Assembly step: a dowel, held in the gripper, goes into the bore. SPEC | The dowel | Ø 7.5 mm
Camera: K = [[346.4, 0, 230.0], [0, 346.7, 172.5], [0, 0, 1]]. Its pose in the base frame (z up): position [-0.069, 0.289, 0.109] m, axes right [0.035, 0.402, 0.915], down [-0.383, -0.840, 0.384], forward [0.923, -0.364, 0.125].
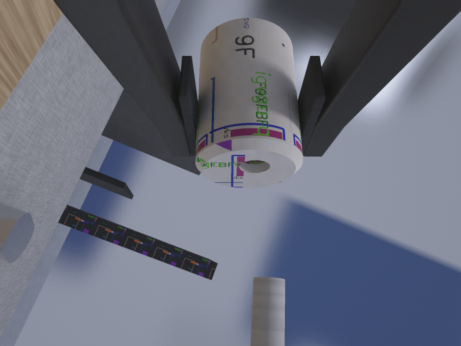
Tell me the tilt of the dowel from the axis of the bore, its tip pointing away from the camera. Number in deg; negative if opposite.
-1

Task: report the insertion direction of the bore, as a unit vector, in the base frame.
[0.72, 0.62, -0.30]

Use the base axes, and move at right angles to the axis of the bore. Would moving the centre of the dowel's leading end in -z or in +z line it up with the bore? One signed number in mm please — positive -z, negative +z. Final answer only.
4.0

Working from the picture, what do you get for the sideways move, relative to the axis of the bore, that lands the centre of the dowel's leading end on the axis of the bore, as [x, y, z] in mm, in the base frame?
[-3.4, 2.1, -4.0]

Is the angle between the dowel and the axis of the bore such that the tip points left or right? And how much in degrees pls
Right, 4°

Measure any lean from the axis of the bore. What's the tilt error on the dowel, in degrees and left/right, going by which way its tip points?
4° right

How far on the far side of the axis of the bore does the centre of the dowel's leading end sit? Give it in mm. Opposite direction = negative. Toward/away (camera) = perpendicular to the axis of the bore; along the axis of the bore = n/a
5.1

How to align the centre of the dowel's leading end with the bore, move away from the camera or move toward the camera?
Toward
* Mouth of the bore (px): (254, 166)
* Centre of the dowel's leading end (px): (269, 278)
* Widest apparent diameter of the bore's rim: 31 px
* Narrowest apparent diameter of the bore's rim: 13 px
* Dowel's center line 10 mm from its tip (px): (267, 324)
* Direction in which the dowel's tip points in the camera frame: [0.07, -0.92, 0.38]
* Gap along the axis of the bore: 27.1 mm
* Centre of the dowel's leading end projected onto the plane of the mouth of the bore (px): (264, 174)
